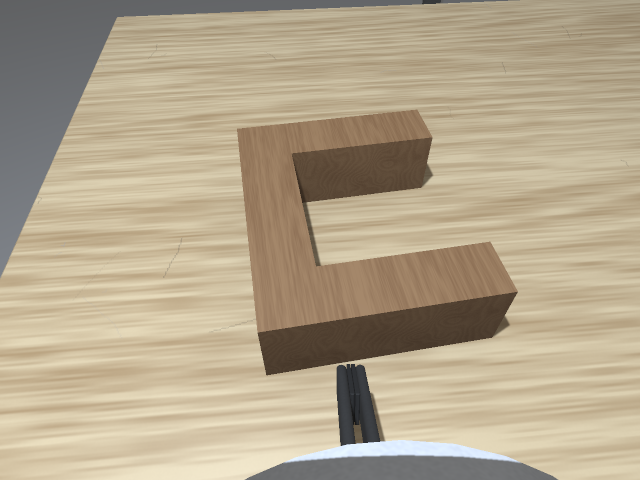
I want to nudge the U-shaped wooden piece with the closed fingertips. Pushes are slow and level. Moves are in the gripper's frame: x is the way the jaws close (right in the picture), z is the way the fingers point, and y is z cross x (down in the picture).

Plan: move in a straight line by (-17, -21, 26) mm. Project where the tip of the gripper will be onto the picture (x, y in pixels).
(302, 294)

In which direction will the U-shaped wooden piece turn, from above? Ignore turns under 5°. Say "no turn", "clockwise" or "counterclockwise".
clockwise

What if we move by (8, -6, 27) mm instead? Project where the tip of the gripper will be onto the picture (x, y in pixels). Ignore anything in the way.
(367, 331)

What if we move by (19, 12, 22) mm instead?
(395, 378)

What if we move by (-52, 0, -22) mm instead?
(171, 415)
